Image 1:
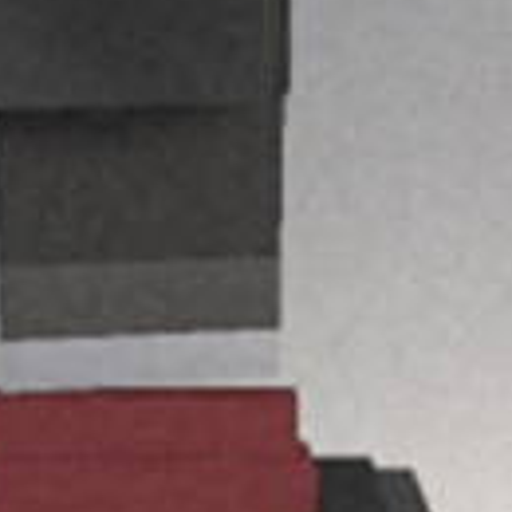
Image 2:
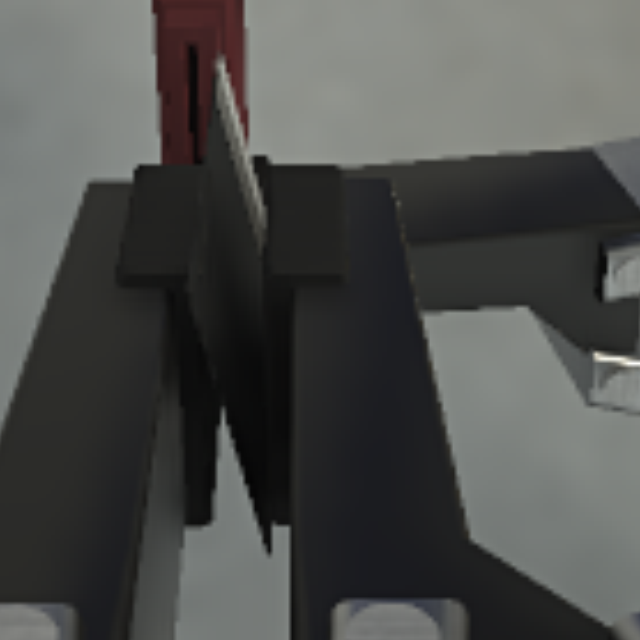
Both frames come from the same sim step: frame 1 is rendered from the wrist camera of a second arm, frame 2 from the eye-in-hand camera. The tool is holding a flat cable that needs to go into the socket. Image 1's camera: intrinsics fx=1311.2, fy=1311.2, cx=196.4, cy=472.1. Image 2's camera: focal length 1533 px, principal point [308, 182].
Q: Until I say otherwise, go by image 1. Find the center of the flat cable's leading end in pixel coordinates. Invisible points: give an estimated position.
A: [142, 383]
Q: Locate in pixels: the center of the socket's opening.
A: [137, 392]
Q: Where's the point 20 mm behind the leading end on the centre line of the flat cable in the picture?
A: [139, 131]
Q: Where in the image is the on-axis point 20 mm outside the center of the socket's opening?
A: [134, 153]
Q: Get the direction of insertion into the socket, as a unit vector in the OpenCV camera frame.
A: [0.00, 0.95, 0.31]
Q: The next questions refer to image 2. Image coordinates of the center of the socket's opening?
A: [196, 159]
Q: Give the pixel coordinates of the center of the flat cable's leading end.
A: [248, 162]
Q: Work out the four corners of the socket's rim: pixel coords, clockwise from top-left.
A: [185, 46], [196, 46], [205, 264], [195, 264]
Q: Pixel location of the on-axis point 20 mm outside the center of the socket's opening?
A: [182, 261]
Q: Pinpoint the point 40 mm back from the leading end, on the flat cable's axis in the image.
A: [232, 404]
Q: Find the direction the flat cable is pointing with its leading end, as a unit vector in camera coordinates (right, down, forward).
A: [-0.01, -0.45, 0.89]
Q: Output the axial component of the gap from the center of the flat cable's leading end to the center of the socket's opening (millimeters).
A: 2 mm
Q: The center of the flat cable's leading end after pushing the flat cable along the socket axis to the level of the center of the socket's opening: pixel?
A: [249, 152]
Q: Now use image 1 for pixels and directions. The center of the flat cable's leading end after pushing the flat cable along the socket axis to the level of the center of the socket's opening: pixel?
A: [143, 408]
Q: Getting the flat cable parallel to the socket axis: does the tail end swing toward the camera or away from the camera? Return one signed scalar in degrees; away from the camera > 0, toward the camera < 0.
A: -0.1
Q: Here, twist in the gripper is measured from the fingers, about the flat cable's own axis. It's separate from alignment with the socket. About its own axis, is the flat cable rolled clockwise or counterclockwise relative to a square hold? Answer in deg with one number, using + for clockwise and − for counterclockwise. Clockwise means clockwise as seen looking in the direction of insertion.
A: -12.5
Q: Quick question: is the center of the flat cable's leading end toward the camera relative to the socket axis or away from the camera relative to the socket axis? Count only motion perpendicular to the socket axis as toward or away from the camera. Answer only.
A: toward
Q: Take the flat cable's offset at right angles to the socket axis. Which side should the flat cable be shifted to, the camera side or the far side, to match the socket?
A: The far side, 5 mm.
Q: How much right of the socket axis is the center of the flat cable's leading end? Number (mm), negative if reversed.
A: 0
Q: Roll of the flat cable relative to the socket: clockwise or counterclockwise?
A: counterclockwise
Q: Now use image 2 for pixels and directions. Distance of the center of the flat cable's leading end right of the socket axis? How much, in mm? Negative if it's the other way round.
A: 5
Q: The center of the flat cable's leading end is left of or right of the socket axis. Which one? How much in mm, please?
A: right, 5 mm
